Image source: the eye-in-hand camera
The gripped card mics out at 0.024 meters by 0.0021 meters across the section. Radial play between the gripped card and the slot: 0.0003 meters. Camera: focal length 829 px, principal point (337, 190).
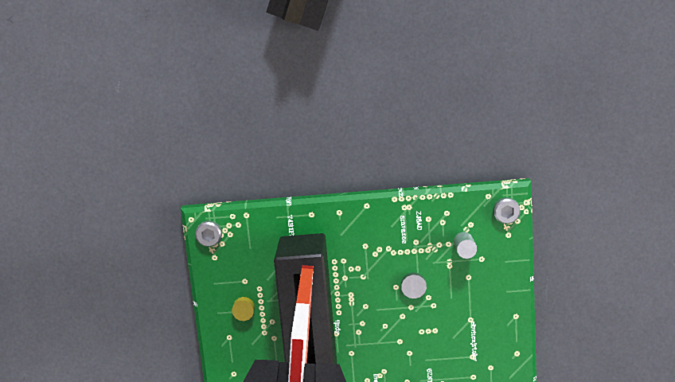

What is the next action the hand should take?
Twist the gripped card 9 deg counterclockwise, as seen from its back end. Move the gripped card 0.6 mm right and 3.5 mm away from the camera. Then push it straight in.
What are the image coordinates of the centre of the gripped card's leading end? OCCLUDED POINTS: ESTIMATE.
(303, 325)
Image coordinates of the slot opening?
(306, 332)
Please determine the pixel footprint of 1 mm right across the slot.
5.1
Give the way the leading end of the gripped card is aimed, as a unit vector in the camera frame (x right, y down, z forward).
[0.01, -0.25, 0.97]
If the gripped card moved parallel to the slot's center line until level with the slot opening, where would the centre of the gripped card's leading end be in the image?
(305, 315)
